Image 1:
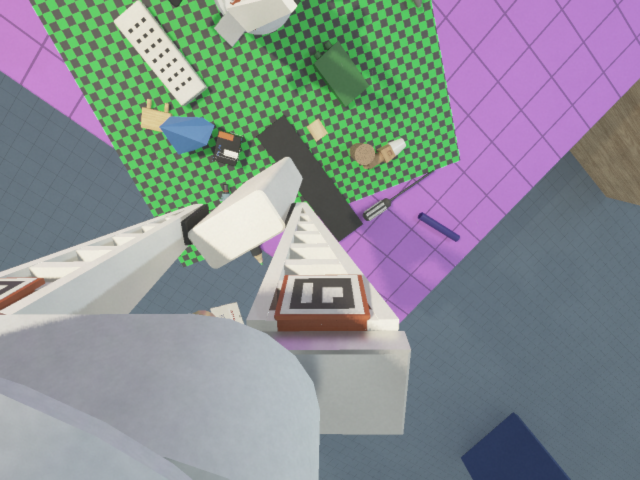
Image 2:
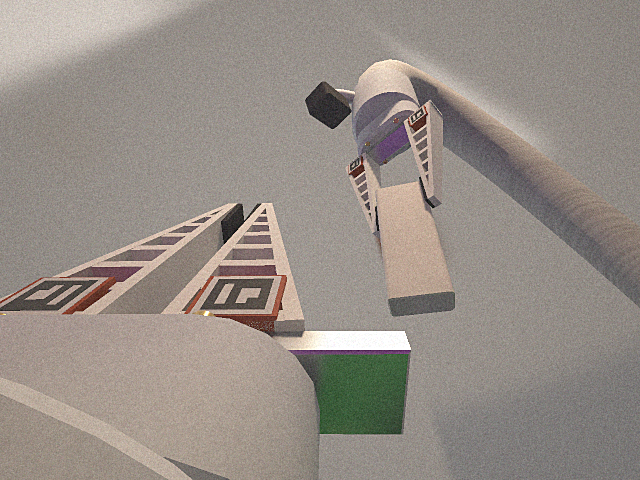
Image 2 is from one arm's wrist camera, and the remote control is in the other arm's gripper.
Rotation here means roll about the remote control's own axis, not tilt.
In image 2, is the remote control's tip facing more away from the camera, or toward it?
Toward

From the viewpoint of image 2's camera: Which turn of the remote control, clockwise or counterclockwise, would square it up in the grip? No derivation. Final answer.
Counterclockwise

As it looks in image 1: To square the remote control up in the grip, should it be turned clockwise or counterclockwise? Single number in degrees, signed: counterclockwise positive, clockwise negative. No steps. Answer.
-29

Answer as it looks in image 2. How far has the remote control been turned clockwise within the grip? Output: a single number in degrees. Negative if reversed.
29

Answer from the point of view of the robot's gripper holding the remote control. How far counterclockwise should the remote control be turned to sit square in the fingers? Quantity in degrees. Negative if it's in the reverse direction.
-29
